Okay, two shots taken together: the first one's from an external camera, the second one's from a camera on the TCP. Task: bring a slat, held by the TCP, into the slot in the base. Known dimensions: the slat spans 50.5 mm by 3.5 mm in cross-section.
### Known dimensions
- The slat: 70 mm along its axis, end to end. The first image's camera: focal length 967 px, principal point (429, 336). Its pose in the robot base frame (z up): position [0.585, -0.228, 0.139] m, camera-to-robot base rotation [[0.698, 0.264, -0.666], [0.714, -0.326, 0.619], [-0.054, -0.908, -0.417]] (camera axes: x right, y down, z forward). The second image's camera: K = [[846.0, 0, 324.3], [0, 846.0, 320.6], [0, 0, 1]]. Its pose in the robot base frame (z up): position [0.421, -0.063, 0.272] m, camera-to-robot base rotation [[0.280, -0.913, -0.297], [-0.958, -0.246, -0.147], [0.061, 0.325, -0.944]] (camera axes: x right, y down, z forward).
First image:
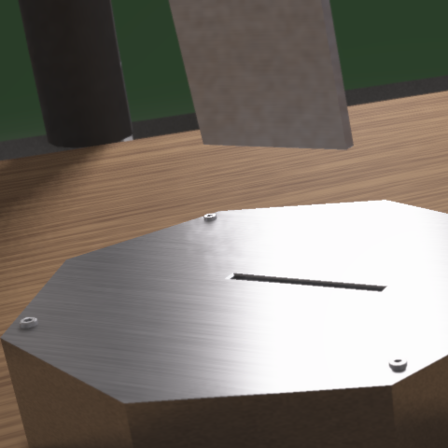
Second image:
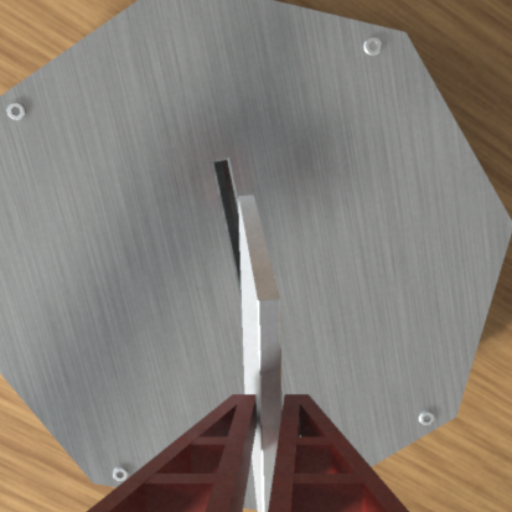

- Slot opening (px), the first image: (304, 282)
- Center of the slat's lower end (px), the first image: (275, 145)
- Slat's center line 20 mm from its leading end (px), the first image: (260, 73)
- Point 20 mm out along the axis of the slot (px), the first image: (297, 218)
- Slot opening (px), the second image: (239, 249)
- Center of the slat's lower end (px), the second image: (249, 298)
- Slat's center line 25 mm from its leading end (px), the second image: (255, 338)
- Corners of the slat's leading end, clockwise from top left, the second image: (238, 195), (253, 195), (258, 393), (244, 393)
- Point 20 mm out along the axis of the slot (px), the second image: (236, 267)
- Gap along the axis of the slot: 42.3 mm
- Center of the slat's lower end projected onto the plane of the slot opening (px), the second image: (252, 254)
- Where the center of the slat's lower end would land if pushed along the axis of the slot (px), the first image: (292, 285)

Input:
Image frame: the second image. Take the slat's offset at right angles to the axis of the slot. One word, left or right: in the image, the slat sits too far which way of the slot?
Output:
right

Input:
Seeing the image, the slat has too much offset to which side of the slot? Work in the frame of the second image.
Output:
The right

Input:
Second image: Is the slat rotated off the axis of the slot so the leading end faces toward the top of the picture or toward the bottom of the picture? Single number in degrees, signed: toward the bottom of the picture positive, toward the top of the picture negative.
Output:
-2

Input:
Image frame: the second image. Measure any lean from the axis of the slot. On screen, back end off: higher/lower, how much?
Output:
Lower, 2°

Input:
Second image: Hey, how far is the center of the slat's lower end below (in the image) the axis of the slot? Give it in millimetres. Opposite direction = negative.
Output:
+1.7

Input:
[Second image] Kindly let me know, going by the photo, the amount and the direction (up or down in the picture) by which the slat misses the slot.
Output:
Down, 1.7 mm

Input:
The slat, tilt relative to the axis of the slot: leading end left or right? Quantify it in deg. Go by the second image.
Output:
Left, 4 degrees

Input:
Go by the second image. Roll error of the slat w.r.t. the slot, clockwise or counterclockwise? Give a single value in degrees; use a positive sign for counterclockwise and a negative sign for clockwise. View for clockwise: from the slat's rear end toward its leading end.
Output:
-10

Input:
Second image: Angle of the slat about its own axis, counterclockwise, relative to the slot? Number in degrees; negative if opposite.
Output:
-10

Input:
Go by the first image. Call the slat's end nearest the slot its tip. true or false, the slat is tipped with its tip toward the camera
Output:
false

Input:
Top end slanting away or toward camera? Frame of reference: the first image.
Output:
toward
